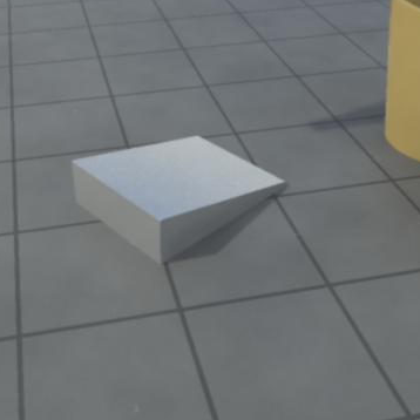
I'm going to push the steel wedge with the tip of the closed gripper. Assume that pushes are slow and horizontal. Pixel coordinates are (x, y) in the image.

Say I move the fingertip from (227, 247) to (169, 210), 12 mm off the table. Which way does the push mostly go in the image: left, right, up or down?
left

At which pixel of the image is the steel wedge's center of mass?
(165, 189)

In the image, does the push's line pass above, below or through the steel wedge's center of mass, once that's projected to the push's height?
Below it

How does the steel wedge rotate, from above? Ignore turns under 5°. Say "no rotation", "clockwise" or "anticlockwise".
clockwise
